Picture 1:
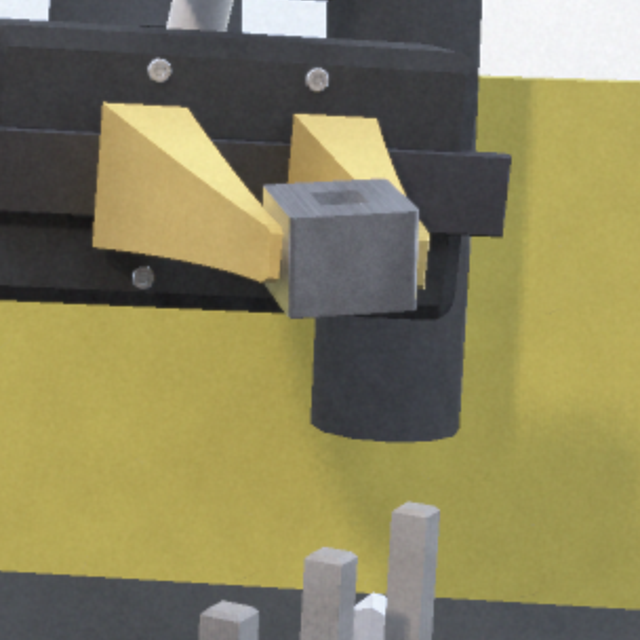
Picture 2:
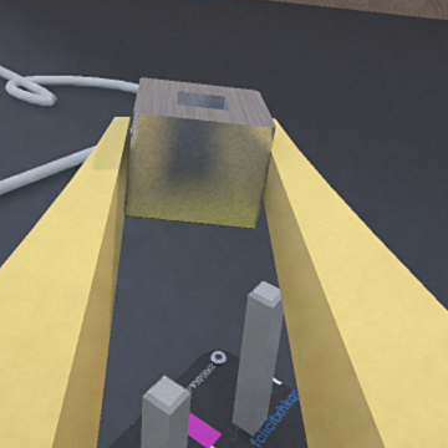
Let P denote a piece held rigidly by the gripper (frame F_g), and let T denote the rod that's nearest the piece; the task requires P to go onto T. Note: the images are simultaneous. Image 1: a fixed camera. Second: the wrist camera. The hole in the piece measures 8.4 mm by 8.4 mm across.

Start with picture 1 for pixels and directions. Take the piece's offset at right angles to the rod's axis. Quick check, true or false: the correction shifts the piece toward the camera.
False
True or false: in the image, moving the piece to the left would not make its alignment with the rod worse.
False
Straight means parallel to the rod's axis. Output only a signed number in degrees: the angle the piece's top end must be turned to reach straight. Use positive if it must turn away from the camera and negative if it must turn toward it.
9
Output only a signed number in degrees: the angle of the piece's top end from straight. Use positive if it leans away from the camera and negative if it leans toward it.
-9
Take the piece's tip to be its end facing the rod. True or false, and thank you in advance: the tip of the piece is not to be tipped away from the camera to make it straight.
True
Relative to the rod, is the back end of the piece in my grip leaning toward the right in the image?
No
